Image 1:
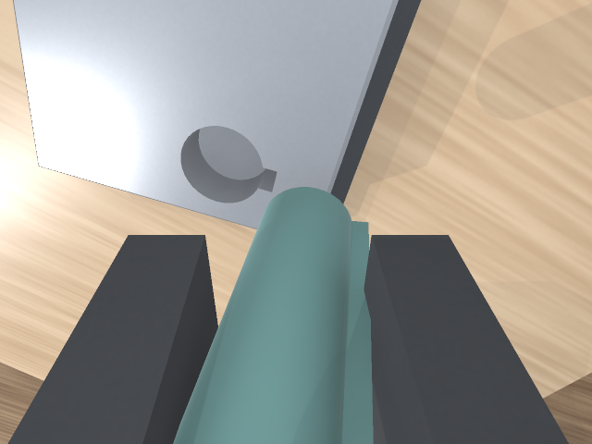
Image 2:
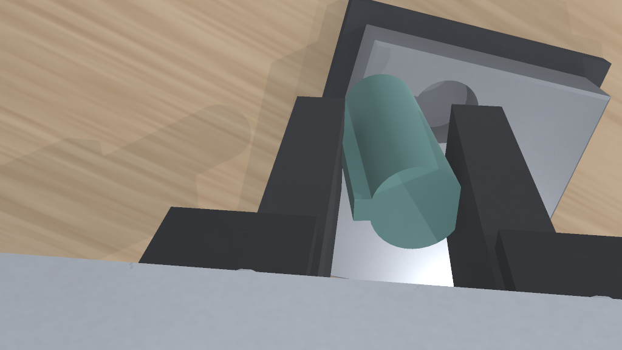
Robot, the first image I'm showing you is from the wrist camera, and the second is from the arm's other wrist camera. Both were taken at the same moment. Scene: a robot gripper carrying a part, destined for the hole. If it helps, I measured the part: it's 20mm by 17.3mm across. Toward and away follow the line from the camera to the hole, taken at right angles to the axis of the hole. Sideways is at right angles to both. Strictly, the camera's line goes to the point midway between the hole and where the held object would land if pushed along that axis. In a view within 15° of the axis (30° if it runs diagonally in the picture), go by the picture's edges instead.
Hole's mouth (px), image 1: (221, 166)
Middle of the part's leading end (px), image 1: (306, 227)
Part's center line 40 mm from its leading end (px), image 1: (263, 429)
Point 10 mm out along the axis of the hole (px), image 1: (205, 189)
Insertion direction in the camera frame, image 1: [0.16, -0.56, 0.81]
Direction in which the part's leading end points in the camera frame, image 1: [0.15, -0.54, 0.82]
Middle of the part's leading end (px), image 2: (379, 107)
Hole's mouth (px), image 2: (445, 112)
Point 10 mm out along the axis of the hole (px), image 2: (454, 127)
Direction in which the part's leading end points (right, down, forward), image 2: [-0.05, -0.48, 0.88]
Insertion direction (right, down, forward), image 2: [-0.05, -0.46, 0.88]
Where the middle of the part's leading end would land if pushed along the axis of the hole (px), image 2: (372, 92)
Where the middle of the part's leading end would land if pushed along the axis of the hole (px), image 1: (313, 198)
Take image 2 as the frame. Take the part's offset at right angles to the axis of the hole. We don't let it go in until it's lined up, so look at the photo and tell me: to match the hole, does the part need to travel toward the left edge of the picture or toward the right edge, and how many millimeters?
Toward the right edge, 14.0 mm
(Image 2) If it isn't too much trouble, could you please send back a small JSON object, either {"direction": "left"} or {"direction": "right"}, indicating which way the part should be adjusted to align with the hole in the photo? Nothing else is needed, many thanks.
{"direction": "right"}
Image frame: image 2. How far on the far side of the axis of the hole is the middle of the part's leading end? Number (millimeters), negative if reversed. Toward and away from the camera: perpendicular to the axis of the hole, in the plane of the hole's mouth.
-15.0
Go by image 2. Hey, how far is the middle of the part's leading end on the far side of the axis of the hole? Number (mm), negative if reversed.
-15.0
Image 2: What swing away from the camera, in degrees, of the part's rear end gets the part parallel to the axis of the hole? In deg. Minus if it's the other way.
-1
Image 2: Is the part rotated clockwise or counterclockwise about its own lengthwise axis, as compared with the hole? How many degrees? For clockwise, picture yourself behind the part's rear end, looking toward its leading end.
Counterclockwise, 13 deg
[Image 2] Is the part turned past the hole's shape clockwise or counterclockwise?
counterclockwise
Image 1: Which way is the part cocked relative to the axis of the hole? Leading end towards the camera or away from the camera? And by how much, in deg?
Away, 1 deg
